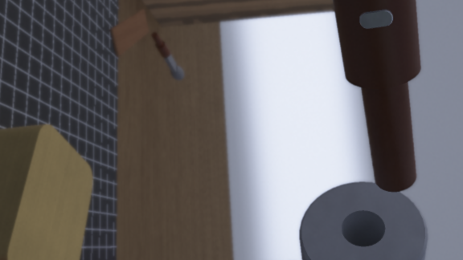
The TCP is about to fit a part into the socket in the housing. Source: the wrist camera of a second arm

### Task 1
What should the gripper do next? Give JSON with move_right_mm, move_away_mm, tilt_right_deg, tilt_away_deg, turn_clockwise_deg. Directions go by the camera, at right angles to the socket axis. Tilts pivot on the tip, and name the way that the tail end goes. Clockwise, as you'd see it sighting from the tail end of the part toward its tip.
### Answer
{"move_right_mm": -4.1, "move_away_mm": -0.3, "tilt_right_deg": 8, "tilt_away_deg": -8, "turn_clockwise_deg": 0}

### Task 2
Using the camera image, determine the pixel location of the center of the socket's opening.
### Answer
(363, 227)

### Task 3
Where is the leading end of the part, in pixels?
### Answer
(395, 178)

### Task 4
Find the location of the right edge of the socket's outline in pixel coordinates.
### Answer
(385, 229)

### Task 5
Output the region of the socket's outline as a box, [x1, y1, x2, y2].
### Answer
[341, 210, 385, 246]

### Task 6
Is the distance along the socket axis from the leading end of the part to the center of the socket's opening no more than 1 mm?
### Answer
No

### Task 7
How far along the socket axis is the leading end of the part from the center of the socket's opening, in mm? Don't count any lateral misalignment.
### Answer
10.3 mm

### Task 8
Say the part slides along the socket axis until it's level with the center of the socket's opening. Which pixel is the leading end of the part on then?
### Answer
(392, 227)

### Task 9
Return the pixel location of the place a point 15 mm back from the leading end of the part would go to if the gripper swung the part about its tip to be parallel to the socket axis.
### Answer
(402, 85)

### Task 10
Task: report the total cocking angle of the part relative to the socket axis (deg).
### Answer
11
